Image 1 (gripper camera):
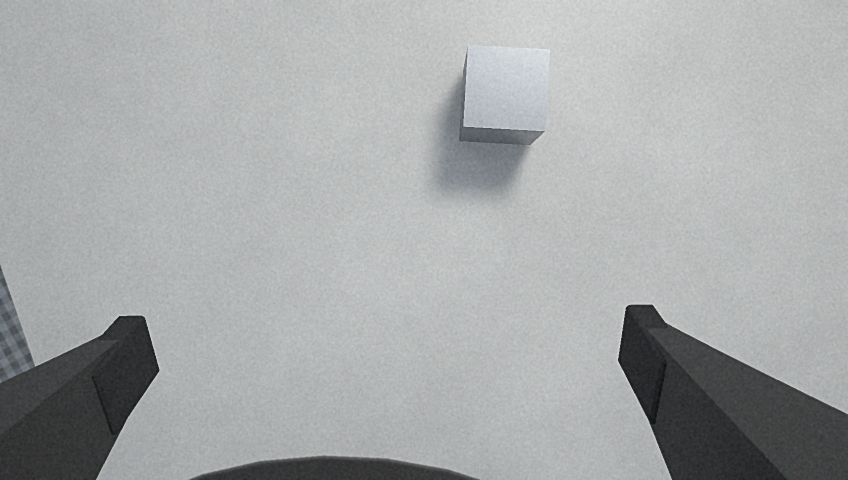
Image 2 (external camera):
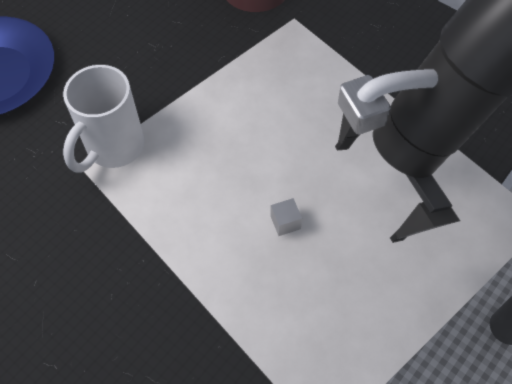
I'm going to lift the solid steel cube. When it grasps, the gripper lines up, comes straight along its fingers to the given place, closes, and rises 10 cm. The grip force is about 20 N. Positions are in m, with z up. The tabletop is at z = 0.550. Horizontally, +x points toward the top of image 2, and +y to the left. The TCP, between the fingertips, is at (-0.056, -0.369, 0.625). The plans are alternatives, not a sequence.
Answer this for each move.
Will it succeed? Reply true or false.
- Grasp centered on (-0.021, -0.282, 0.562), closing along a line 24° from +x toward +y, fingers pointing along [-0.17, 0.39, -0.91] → true
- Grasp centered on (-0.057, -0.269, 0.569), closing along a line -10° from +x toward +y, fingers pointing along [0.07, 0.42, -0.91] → false
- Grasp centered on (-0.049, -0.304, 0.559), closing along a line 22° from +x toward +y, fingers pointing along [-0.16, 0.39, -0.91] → true
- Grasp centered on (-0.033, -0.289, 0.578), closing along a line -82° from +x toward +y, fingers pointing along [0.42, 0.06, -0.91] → false
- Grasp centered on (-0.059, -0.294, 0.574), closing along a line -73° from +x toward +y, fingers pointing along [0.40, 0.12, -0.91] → true
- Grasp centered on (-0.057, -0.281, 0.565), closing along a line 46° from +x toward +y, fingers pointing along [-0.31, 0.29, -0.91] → true
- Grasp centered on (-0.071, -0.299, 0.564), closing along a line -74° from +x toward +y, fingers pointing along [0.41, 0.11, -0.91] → false
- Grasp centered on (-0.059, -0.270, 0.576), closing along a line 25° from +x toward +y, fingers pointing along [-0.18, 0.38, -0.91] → false
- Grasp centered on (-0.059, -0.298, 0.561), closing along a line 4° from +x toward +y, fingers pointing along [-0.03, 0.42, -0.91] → true
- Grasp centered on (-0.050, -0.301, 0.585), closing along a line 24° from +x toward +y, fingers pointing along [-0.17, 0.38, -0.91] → false
